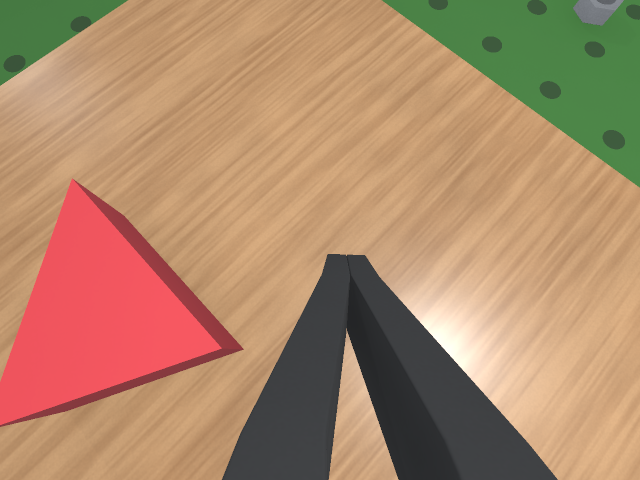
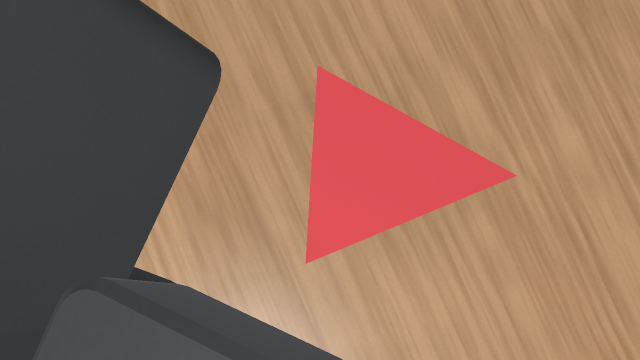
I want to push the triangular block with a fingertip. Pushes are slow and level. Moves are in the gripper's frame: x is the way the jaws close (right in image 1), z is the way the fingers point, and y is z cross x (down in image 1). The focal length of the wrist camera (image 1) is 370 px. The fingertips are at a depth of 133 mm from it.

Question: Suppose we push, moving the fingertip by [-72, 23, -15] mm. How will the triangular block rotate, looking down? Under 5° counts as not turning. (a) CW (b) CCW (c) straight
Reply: a

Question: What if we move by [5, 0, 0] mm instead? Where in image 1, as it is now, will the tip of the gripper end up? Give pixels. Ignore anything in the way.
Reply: [360, 280]
